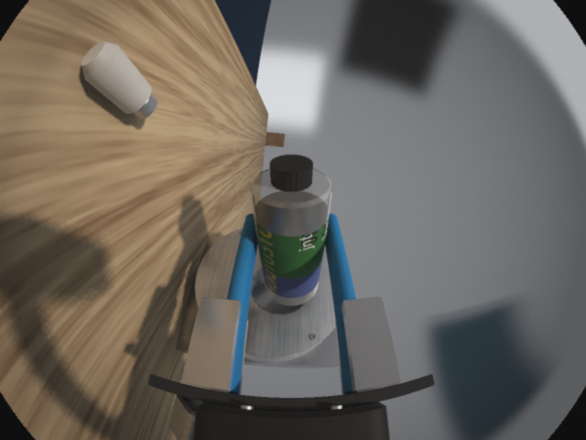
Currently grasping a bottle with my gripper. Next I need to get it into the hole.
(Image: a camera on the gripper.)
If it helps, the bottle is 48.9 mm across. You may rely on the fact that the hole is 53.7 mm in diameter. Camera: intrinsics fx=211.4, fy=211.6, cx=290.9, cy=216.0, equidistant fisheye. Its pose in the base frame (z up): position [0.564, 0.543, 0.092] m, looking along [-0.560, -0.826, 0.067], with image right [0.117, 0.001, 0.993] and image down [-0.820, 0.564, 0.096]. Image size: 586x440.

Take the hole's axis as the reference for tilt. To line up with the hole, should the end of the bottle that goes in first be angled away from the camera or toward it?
away
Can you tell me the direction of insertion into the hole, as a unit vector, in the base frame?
[-0.99, -0.16, 0.00]
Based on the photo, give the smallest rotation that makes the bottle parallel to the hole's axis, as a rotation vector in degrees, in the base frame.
[1, -7, 5]
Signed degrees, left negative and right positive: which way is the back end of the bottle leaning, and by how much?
-7°
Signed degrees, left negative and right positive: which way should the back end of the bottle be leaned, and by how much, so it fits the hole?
+7°
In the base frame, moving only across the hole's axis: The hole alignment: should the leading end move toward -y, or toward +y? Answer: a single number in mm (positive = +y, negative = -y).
-0.5
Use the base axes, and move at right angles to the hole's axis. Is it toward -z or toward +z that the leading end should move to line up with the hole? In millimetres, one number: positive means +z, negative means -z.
-9.9
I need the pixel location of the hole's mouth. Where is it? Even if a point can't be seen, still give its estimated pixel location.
(280, 287)
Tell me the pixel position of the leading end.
(291, 283)
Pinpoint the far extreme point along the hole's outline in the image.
(285, 264)
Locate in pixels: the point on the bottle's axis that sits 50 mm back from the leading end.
(291, 247)
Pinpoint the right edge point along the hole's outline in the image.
(307, 292)
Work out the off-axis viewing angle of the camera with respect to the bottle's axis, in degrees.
33°
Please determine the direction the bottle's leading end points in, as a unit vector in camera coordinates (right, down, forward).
[0.00, 0.78, 0.63]
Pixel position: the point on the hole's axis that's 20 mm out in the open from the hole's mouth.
(281, 276)
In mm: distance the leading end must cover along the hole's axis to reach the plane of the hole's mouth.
9.4 mm
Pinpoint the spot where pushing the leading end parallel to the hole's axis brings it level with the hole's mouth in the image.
(290, 288)
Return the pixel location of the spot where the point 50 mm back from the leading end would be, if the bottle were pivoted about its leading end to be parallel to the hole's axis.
(299, 251)
